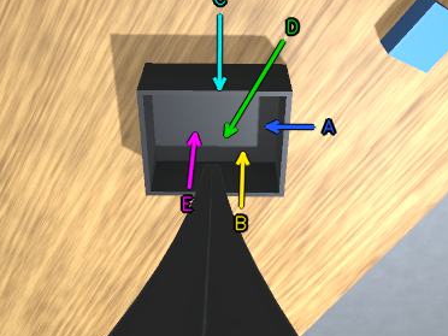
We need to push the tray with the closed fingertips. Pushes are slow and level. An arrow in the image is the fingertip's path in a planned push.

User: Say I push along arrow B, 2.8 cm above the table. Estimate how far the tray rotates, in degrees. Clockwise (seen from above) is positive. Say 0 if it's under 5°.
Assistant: -14
